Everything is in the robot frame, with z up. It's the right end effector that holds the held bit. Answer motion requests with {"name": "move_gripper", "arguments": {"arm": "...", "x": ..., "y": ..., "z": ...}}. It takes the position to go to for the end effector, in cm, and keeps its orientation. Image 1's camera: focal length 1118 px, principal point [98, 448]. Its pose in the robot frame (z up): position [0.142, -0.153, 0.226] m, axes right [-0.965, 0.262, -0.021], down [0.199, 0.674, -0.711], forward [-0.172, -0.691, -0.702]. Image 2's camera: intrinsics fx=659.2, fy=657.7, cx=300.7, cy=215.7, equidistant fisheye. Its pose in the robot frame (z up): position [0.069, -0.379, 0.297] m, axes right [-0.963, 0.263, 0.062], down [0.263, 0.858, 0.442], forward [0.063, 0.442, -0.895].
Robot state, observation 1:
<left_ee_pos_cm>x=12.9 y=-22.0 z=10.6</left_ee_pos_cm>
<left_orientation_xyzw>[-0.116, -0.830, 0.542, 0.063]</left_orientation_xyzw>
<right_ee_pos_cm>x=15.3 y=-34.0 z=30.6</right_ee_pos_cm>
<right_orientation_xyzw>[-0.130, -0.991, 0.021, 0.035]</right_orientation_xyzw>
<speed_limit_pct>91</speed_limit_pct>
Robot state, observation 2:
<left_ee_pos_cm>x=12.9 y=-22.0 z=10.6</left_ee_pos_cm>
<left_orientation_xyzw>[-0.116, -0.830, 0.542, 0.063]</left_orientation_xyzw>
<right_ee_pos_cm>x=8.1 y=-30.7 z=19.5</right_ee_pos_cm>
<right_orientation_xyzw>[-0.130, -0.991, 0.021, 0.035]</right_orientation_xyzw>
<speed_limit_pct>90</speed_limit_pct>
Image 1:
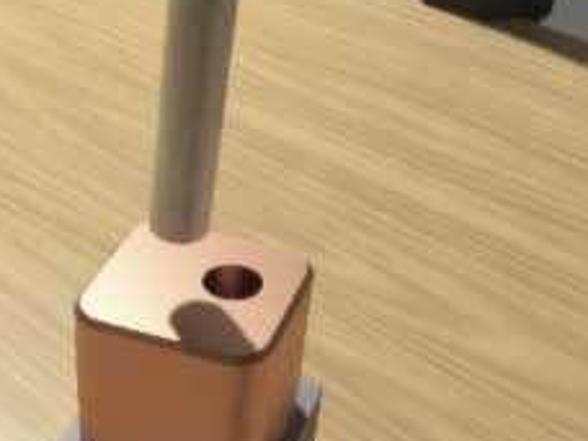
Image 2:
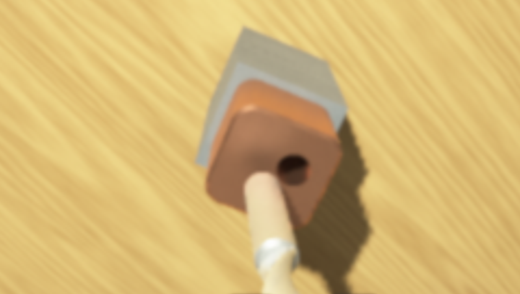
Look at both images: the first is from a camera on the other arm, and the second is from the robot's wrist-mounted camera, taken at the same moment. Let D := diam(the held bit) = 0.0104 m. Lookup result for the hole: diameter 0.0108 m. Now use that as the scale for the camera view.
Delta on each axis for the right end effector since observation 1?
x=-7.2 y=3.3 z=-11.1
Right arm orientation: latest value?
[-0.130, -0.991, 0.021, 0.035]
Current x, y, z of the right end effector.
x=8.1 y=-30.7 z=19.5
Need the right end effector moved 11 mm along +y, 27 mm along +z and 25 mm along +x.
{"name": "move_gripper", "arguments": {"arm": "right", "x": 10.6, "y": -29.6, "z": 22.2}}
